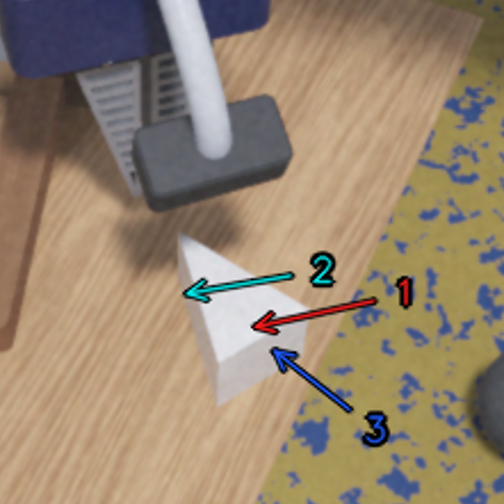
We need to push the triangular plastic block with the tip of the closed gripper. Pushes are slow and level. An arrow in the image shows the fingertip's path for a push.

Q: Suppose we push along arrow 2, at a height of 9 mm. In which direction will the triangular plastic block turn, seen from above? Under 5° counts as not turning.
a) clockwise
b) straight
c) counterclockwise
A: c

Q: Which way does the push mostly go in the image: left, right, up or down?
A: left

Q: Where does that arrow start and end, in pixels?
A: From [290, 275] to [187, 293]
